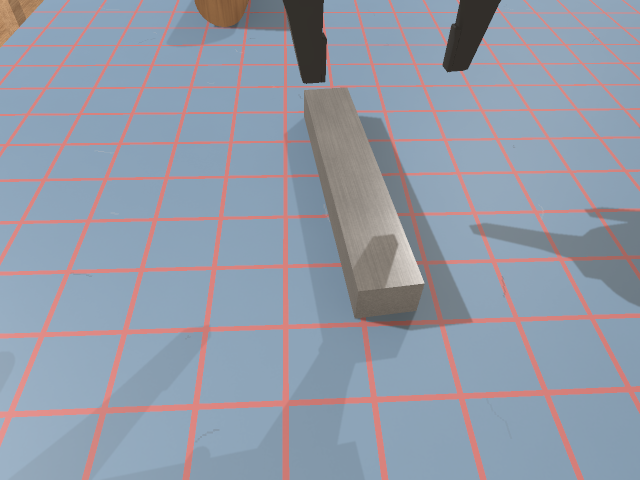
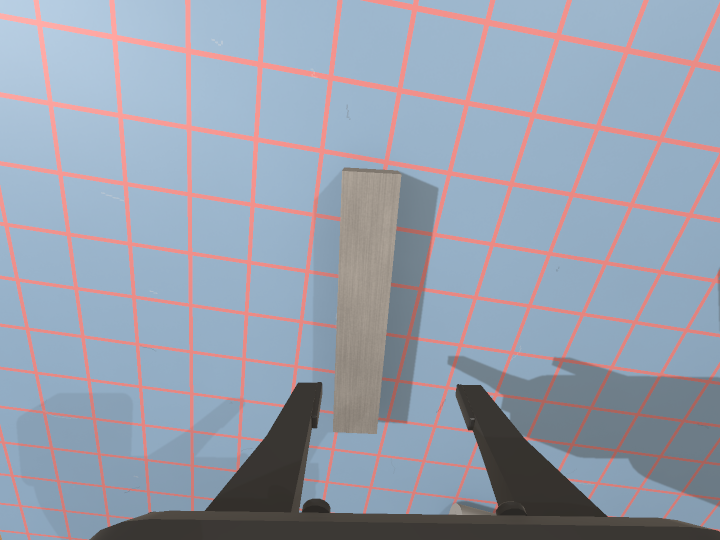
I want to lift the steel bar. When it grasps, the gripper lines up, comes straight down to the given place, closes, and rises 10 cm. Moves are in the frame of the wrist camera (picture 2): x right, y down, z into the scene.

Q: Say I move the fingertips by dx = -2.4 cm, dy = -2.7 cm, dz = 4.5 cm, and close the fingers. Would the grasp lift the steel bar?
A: No.
